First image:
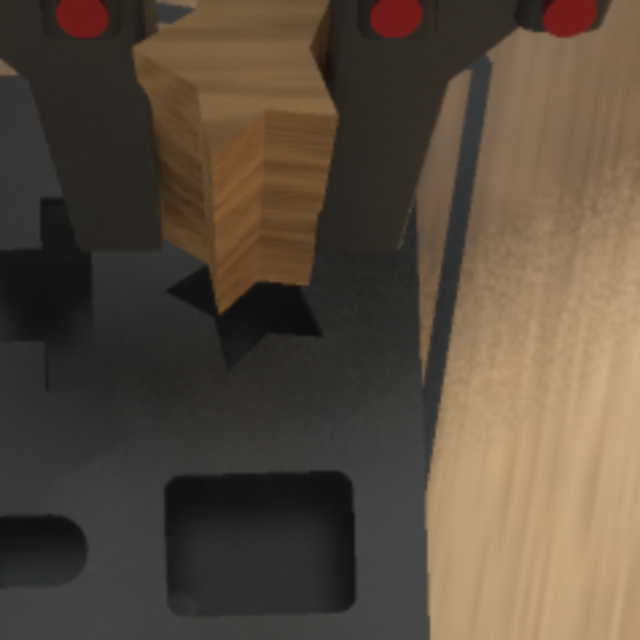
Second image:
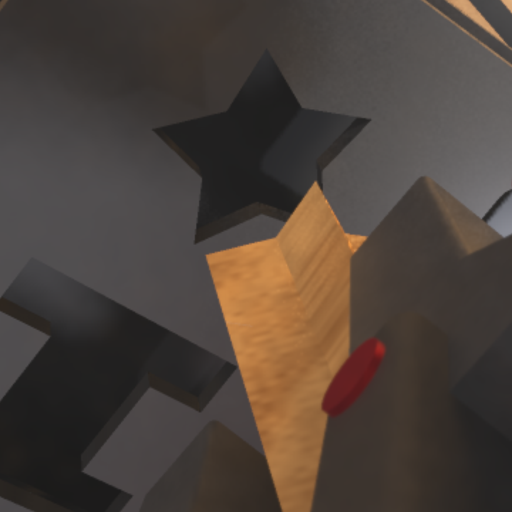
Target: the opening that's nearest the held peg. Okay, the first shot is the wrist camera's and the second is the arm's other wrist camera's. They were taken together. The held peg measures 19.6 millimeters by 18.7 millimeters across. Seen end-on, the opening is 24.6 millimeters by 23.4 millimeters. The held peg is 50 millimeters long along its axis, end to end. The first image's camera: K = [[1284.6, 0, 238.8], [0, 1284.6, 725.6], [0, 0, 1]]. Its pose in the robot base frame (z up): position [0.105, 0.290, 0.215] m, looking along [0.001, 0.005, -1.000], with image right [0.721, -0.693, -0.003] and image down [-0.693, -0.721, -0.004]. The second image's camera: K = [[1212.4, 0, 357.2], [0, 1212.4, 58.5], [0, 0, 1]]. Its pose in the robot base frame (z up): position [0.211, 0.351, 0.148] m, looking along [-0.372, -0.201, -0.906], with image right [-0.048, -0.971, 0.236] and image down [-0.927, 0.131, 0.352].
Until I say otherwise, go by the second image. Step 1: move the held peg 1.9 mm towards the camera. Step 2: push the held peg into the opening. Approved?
Yes. It's already straight, so go ahead.
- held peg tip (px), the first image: [244, 238]
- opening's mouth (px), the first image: [252, 288]
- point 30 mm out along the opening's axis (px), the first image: [253, 204]
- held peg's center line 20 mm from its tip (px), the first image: [244, 177]
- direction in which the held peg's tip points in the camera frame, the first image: [0.00, -0.04, 1.00]
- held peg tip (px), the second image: [307, 278]
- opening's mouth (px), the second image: [263, 157]
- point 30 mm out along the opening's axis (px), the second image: [319, 300]
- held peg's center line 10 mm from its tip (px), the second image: [333, 339]
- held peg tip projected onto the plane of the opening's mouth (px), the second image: [266, 172]
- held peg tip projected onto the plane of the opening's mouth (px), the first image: [243, 298]
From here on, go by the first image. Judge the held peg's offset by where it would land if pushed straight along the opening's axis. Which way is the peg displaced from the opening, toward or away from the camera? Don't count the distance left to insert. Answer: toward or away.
toward
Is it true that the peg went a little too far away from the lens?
No
